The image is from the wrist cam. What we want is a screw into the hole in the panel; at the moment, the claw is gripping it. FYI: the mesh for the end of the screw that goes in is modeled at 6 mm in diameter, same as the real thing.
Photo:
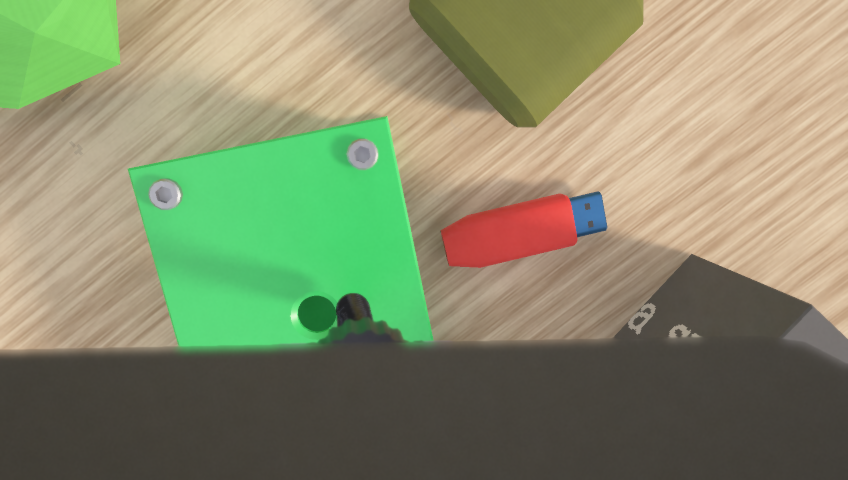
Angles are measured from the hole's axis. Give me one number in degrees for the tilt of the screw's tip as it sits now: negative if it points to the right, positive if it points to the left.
+7°
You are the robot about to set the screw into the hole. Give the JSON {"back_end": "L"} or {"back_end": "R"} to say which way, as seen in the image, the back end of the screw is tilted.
{"back_end": "R"}
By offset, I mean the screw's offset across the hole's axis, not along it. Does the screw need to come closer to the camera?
No.
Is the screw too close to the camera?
Yes.
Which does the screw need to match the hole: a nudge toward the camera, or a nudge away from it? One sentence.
It needs a nudge away from the camera.
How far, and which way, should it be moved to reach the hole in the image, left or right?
5.8 mm left
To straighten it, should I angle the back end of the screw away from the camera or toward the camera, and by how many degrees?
Toward the camera, 2 degrees
